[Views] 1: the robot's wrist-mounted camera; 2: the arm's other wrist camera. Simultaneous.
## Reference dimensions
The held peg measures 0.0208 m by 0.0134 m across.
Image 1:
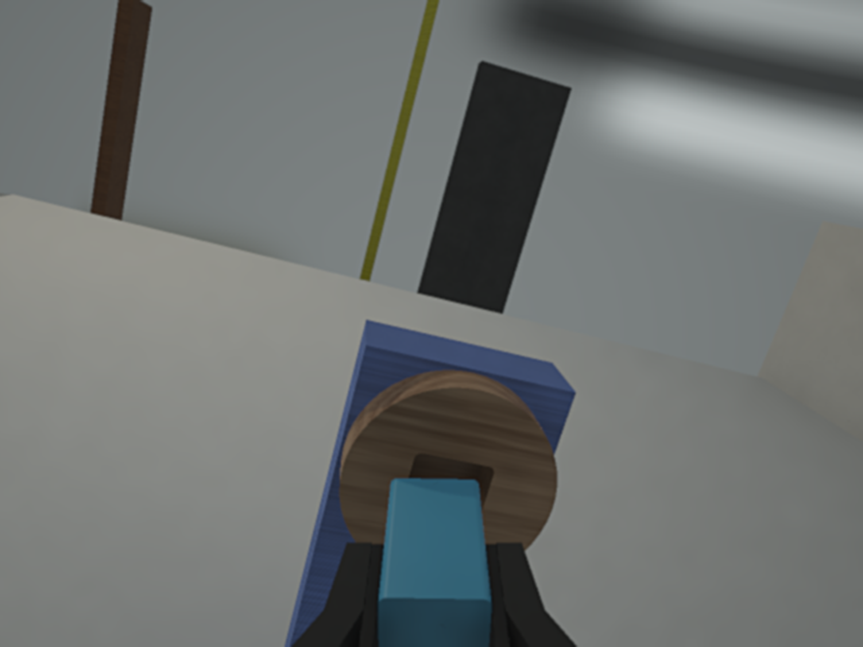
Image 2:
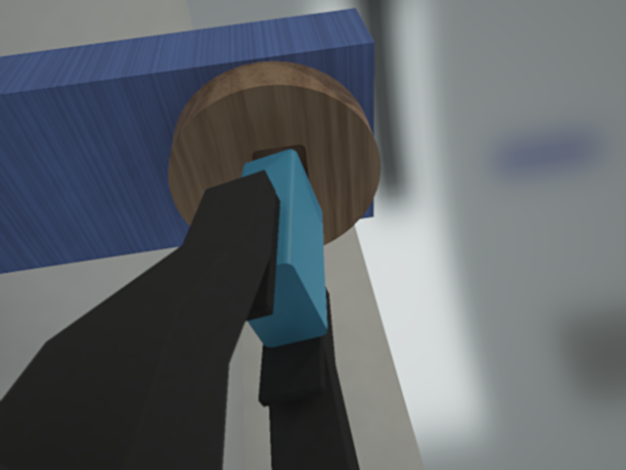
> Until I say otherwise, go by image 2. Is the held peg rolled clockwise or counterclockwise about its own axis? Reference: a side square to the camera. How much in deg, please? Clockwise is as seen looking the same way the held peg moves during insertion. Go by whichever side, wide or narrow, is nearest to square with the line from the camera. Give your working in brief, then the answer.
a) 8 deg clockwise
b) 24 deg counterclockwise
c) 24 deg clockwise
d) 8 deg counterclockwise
Across its tip, its midline runs from [258, 198] to [310, 183]
Square to the camera, that would run from [256, 189] to [311, 192]
So it's rolled about 24° counterclockwise
Answer: b
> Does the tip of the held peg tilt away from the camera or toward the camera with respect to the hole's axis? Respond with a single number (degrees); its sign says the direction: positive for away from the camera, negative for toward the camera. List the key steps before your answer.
If it were straight, the held peg would be seen about 38° from end-on
It's seen about 35° from end-on
Its rear end leans 38 - 35 = 3° toward the camera, so its tip points away from the camera
Answer: 3
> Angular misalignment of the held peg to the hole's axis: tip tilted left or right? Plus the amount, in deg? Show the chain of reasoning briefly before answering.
Tip at [284, 191]
30 mm back along its center line: [279, 279]
If it were straight, that would be at [296, 284]
The difference has a component of 16.5 px left
At about 5.05 px/mm, that's 16.5 / 5.05 = 3.3 mm
Its rear end leans asin(3.3 / 30) = 6° that way, so its tip points right
Answer: right, 6 deg
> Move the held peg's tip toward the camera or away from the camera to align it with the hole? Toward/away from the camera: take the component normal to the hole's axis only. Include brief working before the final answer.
Image 2: tip at [284, 191], hole at [283, 180]
Image 1: tip at [434, 502], hole at [449, 483]
Let g be the gap along the axis, d the offset away from image 2's camera, and s the offset to the right in image 2
s ≈ -0.2 mm
In image 2 it looks 2.5 mm out along the axis: 0.6 g + 0.8 d = 2.5
In image 1 it looks -4.5 mm across the axis (right is positive): 0.88 d + 0.48 s = -4.5
Solving: g = 10.8 mm, d = -5.0 mm
Answer: away
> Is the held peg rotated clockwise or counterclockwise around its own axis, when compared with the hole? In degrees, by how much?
counterclockwise, 14 deg
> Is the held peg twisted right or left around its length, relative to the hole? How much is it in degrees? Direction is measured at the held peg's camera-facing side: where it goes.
left, 14 deg
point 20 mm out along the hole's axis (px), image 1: [459, 528]
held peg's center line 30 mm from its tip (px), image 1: [434, 595]
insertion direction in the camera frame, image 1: [-0.10, -0.29, 0.95]
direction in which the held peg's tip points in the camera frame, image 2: [-0.02, -0.65, 0.76]
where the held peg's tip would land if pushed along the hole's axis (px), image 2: [280, 165]
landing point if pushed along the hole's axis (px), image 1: [430, 480]
